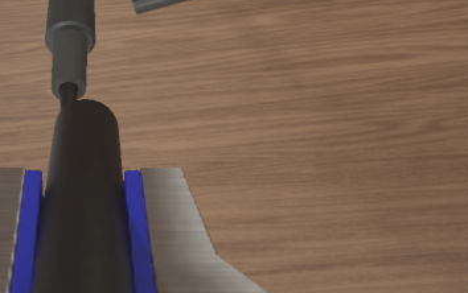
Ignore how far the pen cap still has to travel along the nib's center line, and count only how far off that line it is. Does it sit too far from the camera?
No.

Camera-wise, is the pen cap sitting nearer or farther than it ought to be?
nearer

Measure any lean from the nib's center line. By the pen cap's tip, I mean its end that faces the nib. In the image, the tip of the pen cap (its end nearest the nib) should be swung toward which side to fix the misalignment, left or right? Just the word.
left

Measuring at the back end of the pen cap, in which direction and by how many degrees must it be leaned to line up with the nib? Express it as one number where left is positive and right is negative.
-2°

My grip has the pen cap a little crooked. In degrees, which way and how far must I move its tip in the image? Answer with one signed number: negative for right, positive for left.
2°

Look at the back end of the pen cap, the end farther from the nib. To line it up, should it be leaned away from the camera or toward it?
Away

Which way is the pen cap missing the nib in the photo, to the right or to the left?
It's missing it to the right.

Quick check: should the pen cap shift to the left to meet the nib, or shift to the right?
It should shift to the left.
